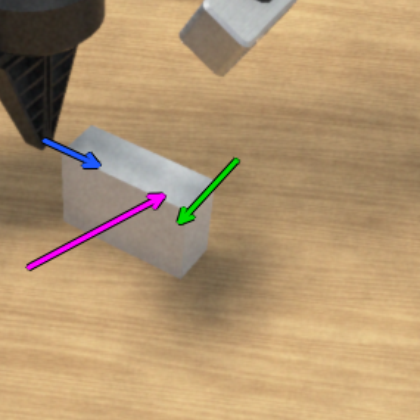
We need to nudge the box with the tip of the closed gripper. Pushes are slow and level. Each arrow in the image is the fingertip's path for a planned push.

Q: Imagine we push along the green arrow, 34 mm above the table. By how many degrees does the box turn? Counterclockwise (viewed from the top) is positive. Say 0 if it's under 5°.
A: -37
